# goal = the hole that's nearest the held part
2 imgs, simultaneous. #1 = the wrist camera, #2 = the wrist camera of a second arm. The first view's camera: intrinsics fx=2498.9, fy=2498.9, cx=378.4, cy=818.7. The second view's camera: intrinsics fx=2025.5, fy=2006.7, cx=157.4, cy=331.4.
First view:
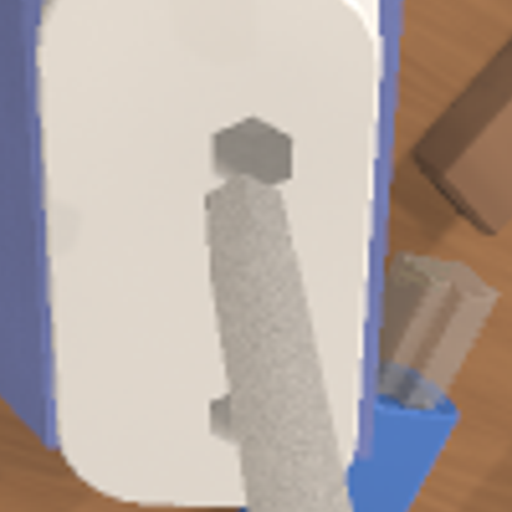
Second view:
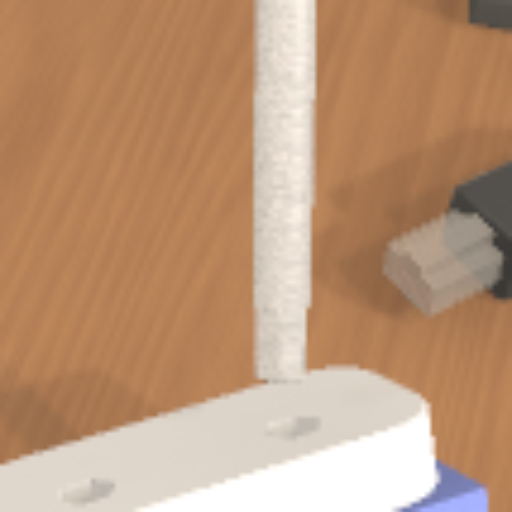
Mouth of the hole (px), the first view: [252, 156]
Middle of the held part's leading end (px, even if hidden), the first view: [243, 210]
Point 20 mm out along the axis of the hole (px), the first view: [248, 299]
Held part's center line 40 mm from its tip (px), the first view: [293, 477]
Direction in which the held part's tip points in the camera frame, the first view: [-0.13, -0.67, 0.73]
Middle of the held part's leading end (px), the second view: [280, 375]
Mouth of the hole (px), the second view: [292, 427]
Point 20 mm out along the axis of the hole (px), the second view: [270, 284]
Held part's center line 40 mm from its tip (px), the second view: [284, 78]
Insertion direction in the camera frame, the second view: [0.16, 0.94, 0.31]
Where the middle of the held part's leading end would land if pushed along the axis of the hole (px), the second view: [288, 426]
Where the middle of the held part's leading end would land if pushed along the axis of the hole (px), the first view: [245, 160]
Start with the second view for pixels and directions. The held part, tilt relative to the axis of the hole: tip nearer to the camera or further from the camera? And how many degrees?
Further, 3°
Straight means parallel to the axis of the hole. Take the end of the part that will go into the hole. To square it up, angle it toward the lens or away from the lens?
Toward the lens
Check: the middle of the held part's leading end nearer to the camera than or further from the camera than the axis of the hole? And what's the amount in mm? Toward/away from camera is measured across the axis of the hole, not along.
Further, 0.4 mm
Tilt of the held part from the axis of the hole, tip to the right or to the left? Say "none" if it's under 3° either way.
Left
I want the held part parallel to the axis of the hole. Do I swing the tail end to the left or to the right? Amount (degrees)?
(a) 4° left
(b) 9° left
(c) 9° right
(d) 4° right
b
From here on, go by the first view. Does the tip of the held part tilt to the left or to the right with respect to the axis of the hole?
Left
